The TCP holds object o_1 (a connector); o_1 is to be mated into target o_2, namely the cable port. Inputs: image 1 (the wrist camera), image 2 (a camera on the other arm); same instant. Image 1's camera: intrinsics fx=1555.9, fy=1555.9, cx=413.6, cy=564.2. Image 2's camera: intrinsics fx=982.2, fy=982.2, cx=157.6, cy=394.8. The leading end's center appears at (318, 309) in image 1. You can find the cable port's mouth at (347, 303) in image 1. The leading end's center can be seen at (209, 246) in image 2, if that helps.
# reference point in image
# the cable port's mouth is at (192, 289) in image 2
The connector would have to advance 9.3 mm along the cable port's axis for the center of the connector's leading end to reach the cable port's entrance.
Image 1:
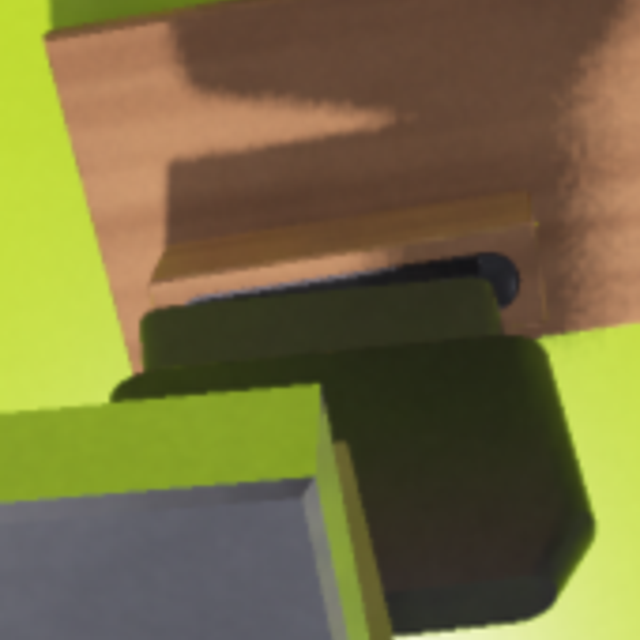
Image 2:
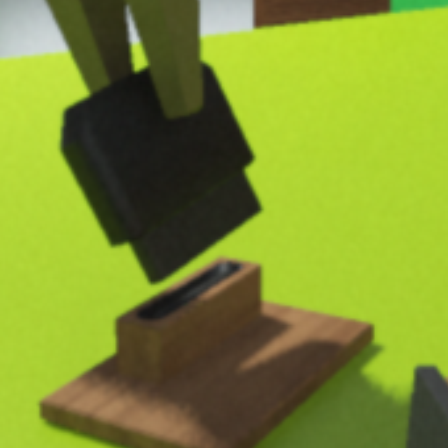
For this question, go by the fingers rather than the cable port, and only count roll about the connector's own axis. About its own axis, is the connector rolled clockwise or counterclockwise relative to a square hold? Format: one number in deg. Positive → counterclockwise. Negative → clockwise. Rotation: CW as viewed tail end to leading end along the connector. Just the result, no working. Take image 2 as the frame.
-6

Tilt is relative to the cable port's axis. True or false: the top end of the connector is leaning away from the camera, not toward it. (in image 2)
True

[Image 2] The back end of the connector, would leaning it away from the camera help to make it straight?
No

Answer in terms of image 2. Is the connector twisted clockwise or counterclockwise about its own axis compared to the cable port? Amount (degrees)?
clockwise, 9 degrees

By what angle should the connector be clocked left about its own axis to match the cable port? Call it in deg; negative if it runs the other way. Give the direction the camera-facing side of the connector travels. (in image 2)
-9
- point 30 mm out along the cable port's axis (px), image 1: (330, 423)
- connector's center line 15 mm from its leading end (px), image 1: (339, 425)
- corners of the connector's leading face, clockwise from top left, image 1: (139, 306), (491, 273), (488, 312), (145, 345)
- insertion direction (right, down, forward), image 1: [0.01, -0.49, 0.87]
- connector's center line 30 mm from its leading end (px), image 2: (140, 108)
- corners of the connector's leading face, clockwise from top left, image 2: (146, 287), (249, 214), (267, 207), (163, 282)
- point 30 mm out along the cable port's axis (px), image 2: (189, 143)
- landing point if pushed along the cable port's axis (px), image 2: (209, 288)
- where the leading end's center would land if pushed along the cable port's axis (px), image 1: (324, 278)
